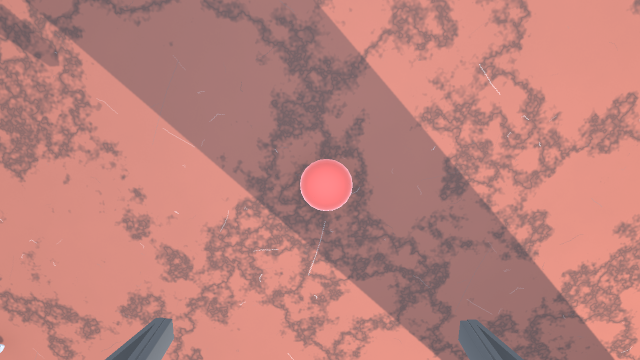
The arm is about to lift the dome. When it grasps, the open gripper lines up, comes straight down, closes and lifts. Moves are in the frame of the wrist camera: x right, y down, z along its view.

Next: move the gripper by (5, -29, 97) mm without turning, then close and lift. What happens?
It slips out as the fingers close.

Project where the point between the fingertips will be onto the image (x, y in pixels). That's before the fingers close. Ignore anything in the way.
(326, 209)

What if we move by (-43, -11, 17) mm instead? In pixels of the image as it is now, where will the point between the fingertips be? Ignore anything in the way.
(194, 279)
